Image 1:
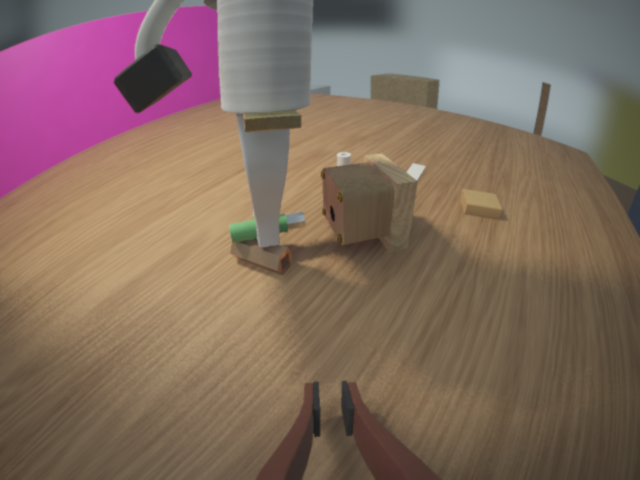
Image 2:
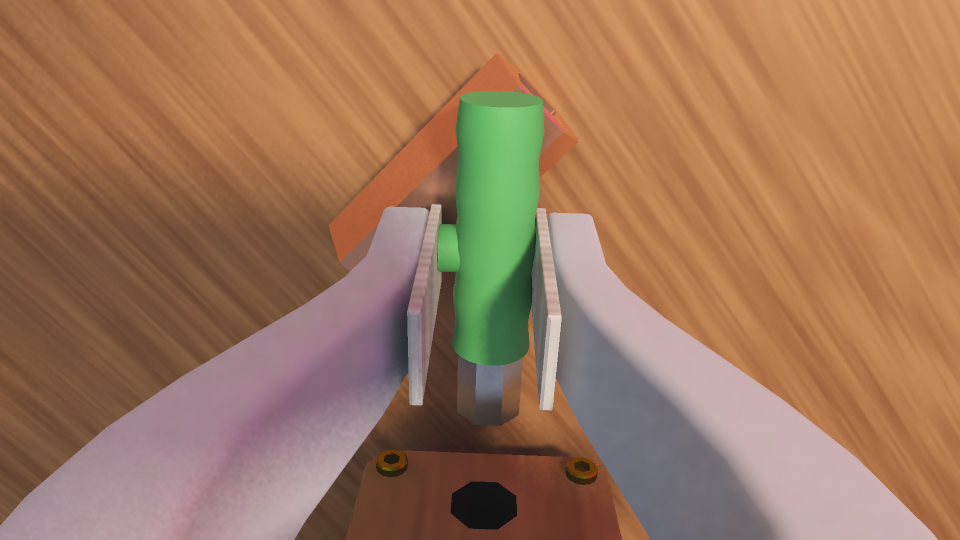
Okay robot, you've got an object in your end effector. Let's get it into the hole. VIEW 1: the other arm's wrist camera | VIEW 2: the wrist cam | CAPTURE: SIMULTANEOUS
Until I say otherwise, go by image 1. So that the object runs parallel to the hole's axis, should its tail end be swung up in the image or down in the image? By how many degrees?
0°

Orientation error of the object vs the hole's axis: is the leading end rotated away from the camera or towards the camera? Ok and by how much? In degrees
0°

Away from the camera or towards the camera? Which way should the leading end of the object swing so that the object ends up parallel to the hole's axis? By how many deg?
0°
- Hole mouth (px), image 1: (332, 213)
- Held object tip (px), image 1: (303, 219)
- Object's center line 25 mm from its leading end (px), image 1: (269, 225)
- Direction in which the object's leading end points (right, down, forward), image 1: [0.96, -0.20, 0.20]
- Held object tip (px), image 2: (488, 407)
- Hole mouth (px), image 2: (483, 504)
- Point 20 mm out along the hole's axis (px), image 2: (487, 416)
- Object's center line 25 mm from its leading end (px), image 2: (493, 278)
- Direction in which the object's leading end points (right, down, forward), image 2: [-0.03, 0.91, 0.41]
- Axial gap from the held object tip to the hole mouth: 22 mm
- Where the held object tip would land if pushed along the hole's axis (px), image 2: (483, 503)
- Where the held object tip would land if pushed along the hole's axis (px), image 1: (332, 214)
